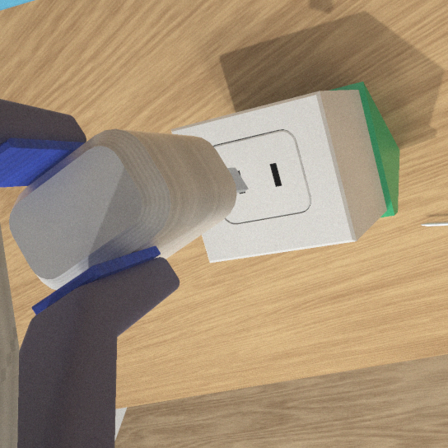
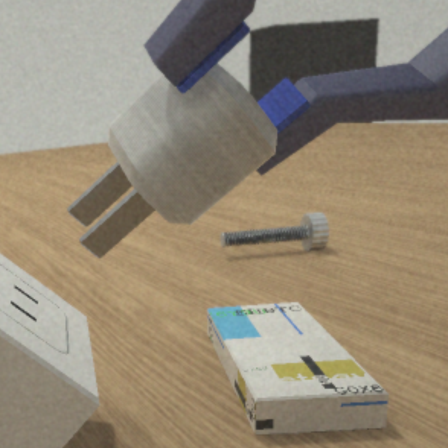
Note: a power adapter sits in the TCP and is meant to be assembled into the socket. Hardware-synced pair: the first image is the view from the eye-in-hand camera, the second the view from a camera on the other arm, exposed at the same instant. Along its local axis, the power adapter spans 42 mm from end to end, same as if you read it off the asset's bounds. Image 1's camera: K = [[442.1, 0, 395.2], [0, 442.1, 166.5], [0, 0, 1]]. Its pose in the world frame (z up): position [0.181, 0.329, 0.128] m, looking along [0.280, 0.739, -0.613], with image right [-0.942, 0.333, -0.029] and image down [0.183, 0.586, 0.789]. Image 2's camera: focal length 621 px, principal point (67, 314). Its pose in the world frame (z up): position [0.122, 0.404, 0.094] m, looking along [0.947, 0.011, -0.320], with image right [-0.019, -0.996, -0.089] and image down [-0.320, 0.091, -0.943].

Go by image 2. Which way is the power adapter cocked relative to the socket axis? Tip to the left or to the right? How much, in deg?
left, 9 degrees
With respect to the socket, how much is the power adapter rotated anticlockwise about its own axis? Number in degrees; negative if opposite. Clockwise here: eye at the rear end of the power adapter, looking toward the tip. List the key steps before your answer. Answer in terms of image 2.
Across its tip, its midline runs from (72, 225) to (91, 241)
Matched to the socket, that would run from (72, 223) to (92, 244)
So it's rolled about 22° anticlockwise
So: 22
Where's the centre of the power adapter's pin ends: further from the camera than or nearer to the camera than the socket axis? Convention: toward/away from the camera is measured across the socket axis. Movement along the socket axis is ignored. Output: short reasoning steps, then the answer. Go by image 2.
Image 2: tip at (82, 233), socket at (24, 302)
Image 1: tip at (220, 193), socket at (257, 178)
Let g be the gap along the axis, d the offset away from image 2's camera, and s the offset to the right in image 2
s ≈ 0.5 mm
In image 2 it looks 19.4 mm out along the axis: 0.96 g + 0.27 d = 19.4
In image 1 it looks 9.5 mm out along the axis: 0.56 g + 0.8 d - 0.23 s = 9.5
Solving: g = 21.0 mm, d = -2.6 mm
So: nearer
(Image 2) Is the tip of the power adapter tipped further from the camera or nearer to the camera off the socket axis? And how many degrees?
further, 6 degrees
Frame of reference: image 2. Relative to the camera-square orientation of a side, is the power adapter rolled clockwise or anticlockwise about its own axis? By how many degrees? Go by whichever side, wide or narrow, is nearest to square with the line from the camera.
anticlockwise, 32 degrees
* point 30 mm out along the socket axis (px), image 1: (187, 204)
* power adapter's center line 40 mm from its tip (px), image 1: (86, 211)
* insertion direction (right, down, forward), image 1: [0.25, -0.18, 0.95]
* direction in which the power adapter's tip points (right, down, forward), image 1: [0.15, -0.02, 0.99]
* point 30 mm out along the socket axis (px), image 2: (107, 198)
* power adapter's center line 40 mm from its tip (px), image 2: (229, 99)
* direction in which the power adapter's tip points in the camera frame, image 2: [-0.72, 0.62, 0.33]
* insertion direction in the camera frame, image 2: [-0.61, 0.75, 0.24]
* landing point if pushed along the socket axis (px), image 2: (24, 306)
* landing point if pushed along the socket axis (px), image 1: (264, 176)
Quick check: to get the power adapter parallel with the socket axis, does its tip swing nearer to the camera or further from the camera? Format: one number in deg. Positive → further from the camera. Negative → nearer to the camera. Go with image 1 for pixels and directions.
-8
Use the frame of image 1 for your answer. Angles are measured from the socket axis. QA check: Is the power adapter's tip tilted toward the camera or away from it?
The tip is tilted 8° away from the camera.
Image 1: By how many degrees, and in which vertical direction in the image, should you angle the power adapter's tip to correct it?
7° up
